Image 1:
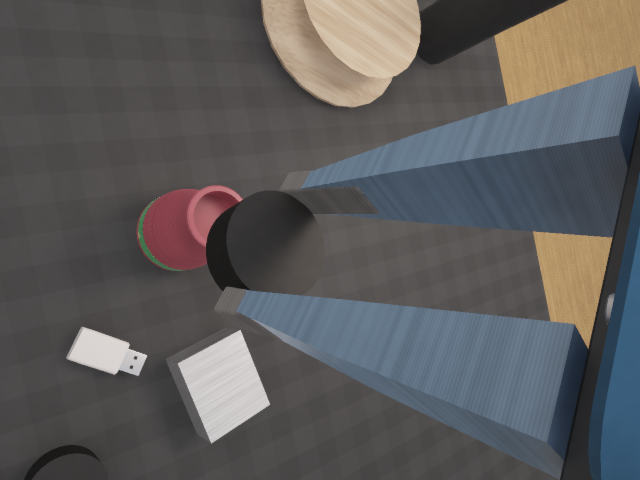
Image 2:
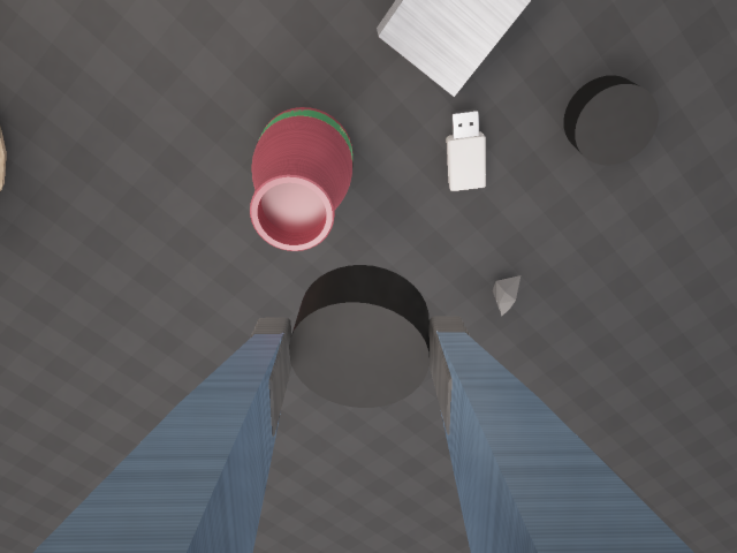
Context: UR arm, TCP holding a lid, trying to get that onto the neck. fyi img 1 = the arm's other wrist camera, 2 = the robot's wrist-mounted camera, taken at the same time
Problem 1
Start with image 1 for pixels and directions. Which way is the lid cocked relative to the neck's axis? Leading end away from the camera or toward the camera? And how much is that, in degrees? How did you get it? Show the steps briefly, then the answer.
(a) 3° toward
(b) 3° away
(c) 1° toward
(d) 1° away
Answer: Leading end at [254, 254]
10 mm back along its center line: [268, 248]
If it were straight, that would be at [268, 251]
The difference has a component of 1.2 px away from the camera
At about 2.59 px/mm, that's 1.2 / 2.59 = 0.5 mm
Its back end leans asin(0.5 / 10) = 3° that way, so its leading end points toward the camera
Final answer: a
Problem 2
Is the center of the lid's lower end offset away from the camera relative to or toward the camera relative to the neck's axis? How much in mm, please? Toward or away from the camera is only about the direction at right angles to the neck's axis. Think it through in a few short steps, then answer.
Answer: Image 1: leading end at [254, 254], neck at [220, 217]
Image 2: leading end at [364, 318], neck at [292, 215]
Let g be the gap along the axis, d the offset away from image 1's camera, and s the offset downward in image 1
s ≈ 18.2 mm
In image 1 it looks 7.2 mm out along the axis: 0.41 g + 0.91 d - 0.08 s = 7.2
In image 2 it looks 24.0 mm out along the axis: 0.44 g - 0.41 d - 0.8 s = 24.0
Solving: g = 68.0 mm, d = -21.1 mm
Final answer: Toward, 21.1 mm
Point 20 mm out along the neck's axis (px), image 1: [237, 211]
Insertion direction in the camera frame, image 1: [-0.56, 0.10, 0.82]
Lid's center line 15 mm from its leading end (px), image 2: [359, 353]
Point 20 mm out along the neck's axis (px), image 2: [286, 239]
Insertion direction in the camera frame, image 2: [-0.02, -0.53, 0.85]
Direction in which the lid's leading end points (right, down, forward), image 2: [0.09, -0.56, 0.82]
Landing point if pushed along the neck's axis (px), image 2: [362, 216]
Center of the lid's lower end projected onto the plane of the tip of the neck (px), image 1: [190, 264]
